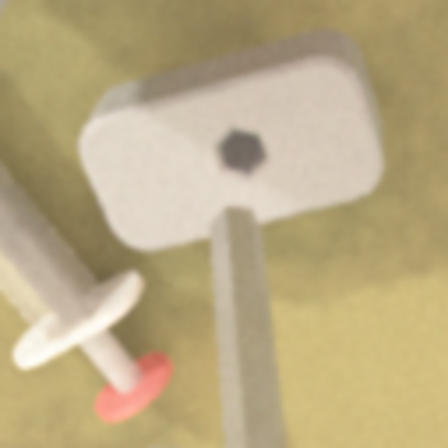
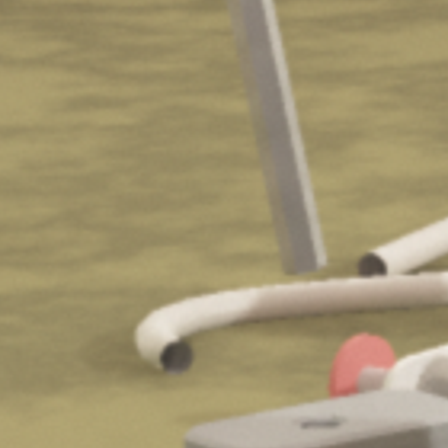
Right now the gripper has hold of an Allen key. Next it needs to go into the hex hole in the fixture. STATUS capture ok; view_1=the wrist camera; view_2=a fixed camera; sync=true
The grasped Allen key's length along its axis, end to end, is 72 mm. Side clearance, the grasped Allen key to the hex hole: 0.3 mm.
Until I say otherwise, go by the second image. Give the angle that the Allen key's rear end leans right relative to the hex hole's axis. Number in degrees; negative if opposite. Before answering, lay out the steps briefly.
Tip at (306, 271)
30 mm back along its center line: (264, 70)
If it were straight, that would be at (299, 67)
The difference has a component of 35.6 px left
At about 6.99 px/mm, that's 35.6 / 6.99 = 5.1 mm
Its rear end leans asin(5.1 / 30) = 10° that way, so its tip points right
=> -10

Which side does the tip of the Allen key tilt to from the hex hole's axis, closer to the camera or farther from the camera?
closer

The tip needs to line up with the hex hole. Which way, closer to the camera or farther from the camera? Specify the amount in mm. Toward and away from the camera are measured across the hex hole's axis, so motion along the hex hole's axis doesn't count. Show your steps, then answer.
The second image: tip at (306, 271), hex hole at (319, 421)
The first image: tip at (235, 224), hex hole at (241, 154)
Let g be the gap along the axis, d the offset away from the second image's camera, and s the offset to the right in the second image
s ≈ -1.3 mm
In the second image it looks 22.1 mm out along the axis: 0.97 g + 0.23 d = 22.1
In the first image it looks 8.6 mm out along the axis: 0.41 g + 0.91 d - 0.02 s = 8.6
Solving: g = 23.0 mm, d = -0.9 mm
=> farther, 0.9 mm
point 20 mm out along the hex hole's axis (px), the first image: (226, 216)
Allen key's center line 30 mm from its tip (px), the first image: (249, 374)
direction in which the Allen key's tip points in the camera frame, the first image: [-0.14, -0.65, 0.75]
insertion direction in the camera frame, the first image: [0.01, -0.57, 0.82]
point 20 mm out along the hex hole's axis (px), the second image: (315, 288)
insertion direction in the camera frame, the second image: [0.08, 0.96, 0.28]
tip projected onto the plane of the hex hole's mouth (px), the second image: (311, 422)
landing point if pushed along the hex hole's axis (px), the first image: (252, 151)

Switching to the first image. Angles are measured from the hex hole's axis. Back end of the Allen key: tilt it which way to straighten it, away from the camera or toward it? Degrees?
Toward the camera, 3°
